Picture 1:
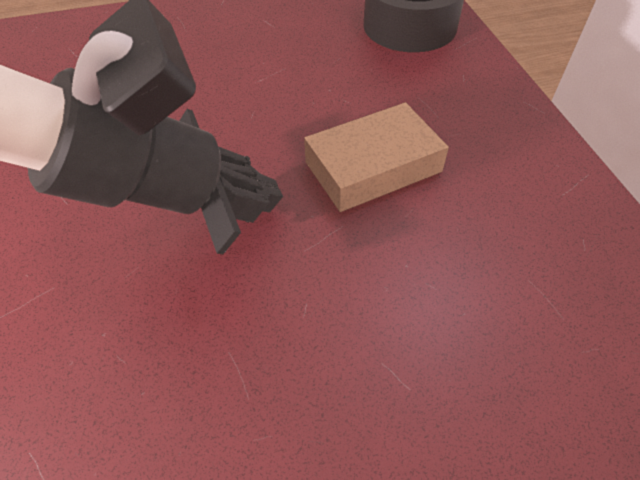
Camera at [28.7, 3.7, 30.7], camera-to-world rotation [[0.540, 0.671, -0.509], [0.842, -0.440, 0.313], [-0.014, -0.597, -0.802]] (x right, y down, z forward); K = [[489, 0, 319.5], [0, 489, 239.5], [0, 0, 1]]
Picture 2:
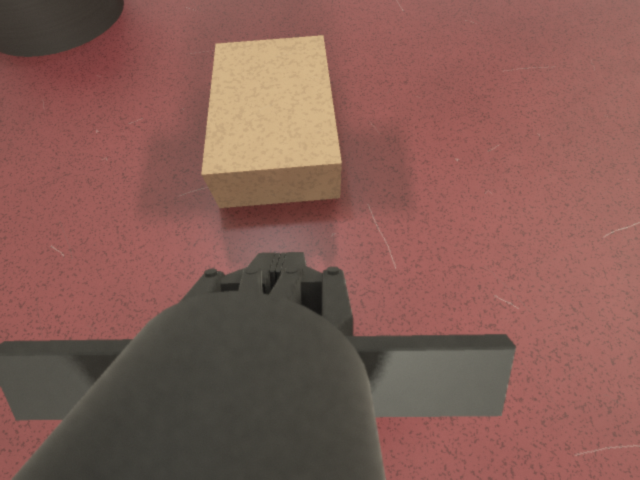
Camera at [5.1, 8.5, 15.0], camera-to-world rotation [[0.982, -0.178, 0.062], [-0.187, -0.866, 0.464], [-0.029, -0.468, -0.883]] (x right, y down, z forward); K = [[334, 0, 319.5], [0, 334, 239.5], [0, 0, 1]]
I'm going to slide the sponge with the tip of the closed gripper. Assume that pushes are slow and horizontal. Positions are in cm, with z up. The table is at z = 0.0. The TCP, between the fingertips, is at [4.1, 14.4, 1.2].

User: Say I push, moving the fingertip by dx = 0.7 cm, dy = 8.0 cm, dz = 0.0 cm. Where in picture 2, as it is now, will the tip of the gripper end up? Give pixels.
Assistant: [274, 139]

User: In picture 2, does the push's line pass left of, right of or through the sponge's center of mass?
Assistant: Through it

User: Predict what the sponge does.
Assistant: It slides along with almost no turn.
